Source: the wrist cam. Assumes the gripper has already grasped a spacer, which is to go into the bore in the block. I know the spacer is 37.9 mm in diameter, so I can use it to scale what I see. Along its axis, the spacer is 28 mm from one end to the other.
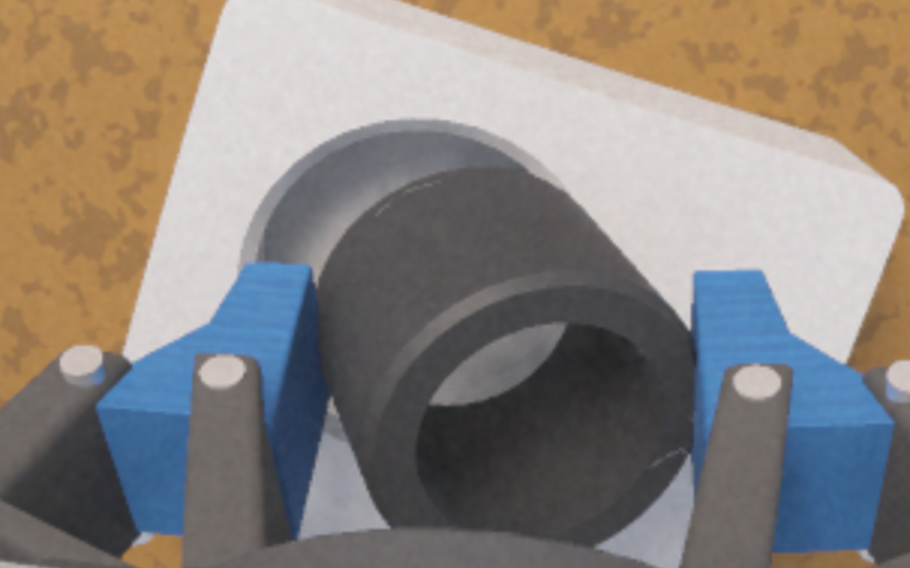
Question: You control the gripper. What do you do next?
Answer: Tilt the spacer's back end 13 degrees left and 9 degrees closer to the camera, pivoting on its leading end. Shift the spacer 5.4 mm left. Then slide it straight in.
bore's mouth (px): (419,295)
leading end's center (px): (465,310)
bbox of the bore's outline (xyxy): [253, 134, 586, 443]
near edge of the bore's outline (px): (406,134)
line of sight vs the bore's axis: 21 degrees
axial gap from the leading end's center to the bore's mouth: 5.3 mm
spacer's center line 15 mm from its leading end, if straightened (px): (472,358)
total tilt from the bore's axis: 16 degrees
